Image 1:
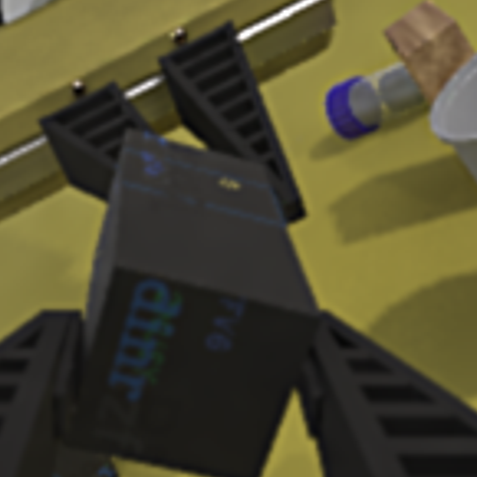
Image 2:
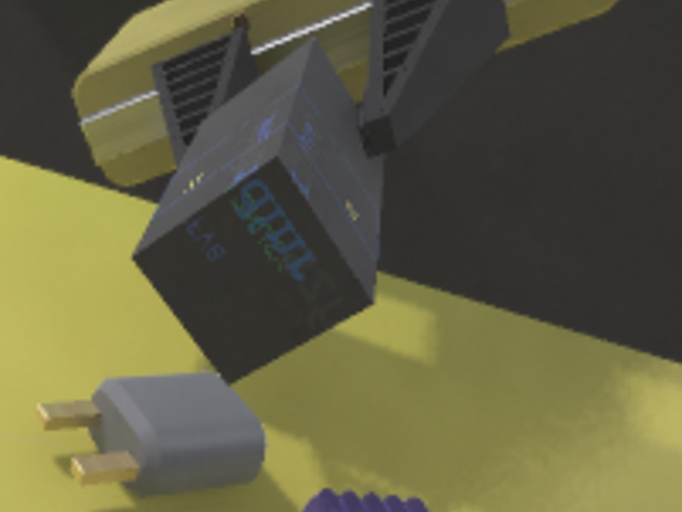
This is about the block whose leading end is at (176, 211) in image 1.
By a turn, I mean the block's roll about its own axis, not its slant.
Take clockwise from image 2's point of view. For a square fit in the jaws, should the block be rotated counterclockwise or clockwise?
clockwise

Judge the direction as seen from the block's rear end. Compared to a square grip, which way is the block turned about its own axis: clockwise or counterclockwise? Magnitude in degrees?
clockwise, 16°

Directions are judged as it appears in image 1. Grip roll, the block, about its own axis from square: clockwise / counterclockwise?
clockwise

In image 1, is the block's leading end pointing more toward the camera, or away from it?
away
